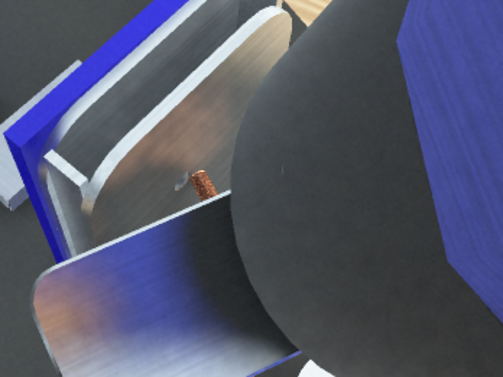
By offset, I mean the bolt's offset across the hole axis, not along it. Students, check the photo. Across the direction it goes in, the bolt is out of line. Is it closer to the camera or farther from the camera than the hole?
Farther
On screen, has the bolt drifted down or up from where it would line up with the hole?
Up
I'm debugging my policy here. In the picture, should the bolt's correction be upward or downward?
Downward
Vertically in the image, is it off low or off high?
High
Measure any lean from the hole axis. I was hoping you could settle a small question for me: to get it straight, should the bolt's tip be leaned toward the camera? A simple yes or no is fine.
Yes
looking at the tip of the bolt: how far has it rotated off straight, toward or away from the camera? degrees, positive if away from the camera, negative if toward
+9°
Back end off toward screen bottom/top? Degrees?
Toward screen bottom, 20°
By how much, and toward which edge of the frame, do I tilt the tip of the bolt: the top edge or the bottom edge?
20° toward the bottom edge
